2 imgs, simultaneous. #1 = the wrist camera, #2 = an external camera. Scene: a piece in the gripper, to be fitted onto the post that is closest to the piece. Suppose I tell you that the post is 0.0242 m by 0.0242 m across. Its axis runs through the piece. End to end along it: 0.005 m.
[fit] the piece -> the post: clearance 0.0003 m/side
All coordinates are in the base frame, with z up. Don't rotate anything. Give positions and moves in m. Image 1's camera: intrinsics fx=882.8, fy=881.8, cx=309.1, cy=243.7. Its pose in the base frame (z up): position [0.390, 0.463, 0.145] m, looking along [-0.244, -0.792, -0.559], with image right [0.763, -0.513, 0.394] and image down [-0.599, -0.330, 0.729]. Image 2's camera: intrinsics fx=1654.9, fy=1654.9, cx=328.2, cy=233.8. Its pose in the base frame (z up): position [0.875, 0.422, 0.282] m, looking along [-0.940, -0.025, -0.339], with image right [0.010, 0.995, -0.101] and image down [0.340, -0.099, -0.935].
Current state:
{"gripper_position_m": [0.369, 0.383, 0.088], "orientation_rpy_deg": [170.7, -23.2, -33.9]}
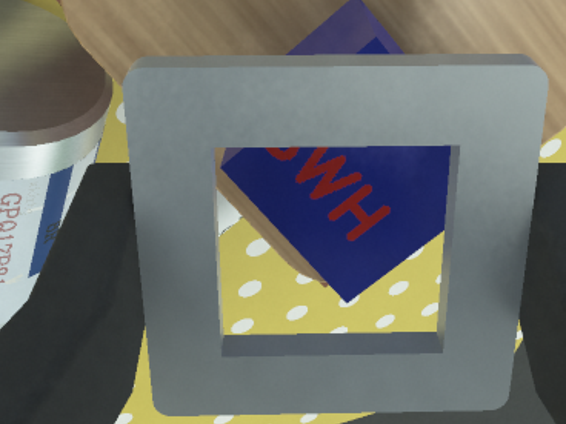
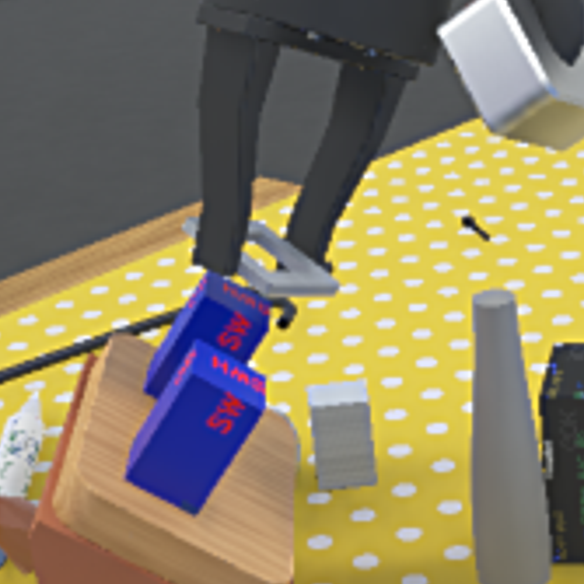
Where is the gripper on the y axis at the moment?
0.383 m

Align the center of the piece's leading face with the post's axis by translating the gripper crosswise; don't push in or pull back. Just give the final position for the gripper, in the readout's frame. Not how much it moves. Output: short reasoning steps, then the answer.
Now at [0.369, 0.383, 0.088]
Move by [0.005, 0.000, 0.000]
x: 0.369 + 0.005 = 0.374
y: 0.383 + 0.000 = 0.383
z: 0.088 + 0.000 = 0.088
Final answer: [0.374, 0.383, 0.088]
